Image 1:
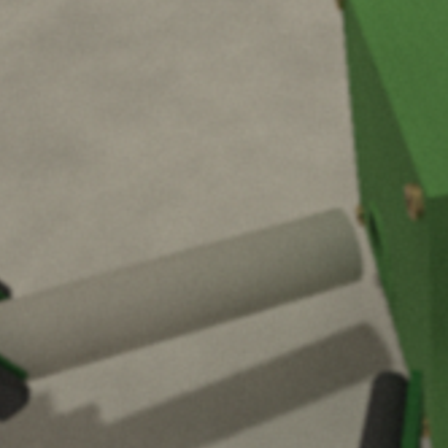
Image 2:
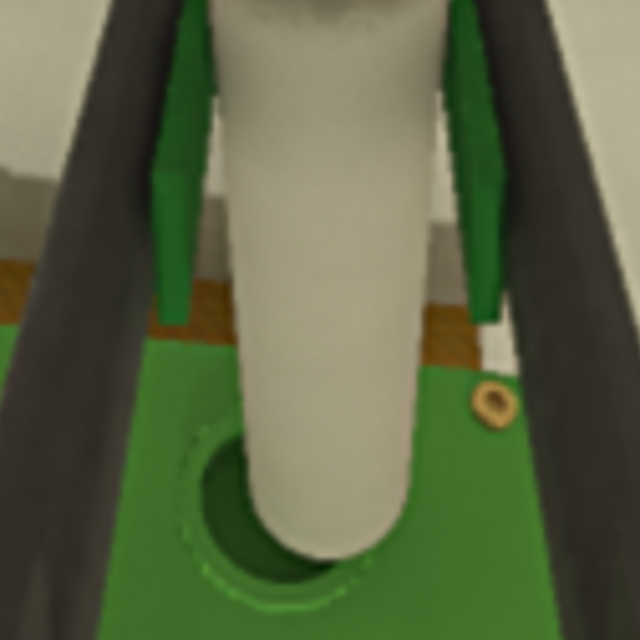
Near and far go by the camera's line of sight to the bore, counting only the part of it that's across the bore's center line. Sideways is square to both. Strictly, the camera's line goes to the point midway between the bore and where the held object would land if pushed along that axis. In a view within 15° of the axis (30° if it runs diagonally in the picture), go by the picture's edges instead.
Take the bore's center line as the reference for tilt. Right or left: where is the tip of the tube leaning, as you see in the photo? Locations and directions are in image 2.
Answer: right

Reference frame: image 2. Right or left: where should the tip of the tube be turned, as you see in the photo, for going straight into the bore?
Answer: left

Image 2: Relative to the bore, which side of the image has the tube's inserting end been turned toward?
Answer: Right

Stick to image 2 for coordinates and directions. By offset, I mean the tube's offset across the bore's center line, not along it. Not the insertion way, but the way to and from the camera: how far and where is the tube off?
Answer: 1.9 mm too far from the camera

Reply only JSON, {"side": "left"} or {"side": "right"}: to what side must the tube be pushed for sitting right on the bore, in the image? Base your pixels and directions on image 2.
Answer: {"side": "left"}

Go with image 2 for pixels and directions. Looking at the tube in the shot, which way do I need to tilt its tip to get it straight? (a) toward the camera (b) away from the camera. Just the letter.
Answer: a

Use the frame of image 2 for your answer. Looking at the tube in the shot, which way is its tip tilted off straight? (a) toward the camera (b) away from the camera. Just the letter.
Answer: b
